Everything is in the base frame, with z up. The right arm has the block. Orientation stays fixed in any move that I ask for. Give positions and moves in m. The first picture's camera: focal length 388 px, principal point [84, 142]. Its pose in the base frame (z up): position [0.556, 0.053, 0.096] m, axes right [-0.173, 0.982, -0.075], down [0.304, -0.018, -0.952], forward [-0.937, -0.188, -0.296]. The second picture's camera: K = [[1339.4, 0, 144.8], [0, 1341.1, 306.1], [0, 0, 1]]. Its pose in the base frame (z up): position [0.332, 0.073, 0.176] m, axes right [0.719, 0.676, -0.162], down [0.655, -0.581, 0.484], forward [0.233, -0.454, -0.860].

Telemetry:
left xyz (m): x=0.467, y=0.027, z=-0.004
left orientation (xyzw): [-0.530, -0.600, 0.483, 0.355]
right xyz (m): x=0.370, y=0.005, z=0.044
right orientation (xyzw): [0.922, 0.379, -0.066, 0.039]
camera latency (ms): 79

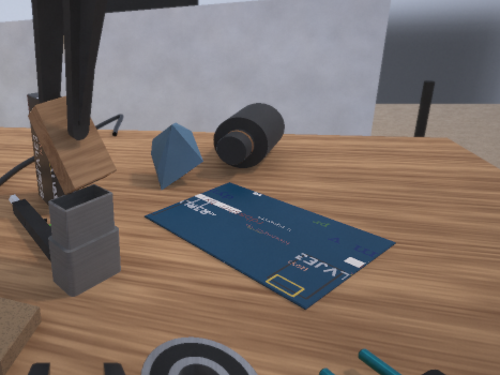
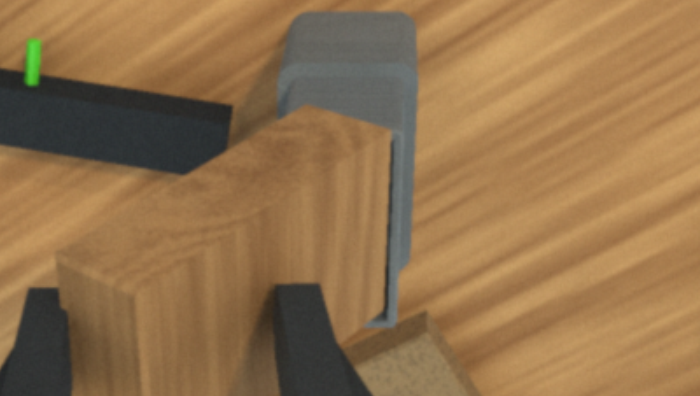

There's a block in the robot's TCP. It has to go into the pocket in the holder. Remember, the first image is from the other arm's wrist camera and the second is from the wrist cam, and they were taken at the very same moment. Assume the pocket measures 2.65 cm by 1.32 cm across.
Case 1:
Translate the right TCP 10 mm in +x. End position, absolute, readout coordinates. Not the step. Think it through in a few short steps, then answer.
Now at x=0.370, y=0.005, z=0.044
Move by x=0.010, y=0.000, z=0.000
x: 0.370 + 0.010 = 0.380
y: 0.005 + 0.000 = 0.005
z: 0.044 + 0.000 = 0.044
Answer: x=0.380, y=0.005, z=0.044
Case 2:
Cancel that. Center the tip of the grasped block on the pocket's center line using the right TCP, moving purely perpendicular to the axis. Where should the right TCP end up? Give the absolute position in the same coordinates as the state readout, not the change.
x=0.374, y=0.000, z=0.044
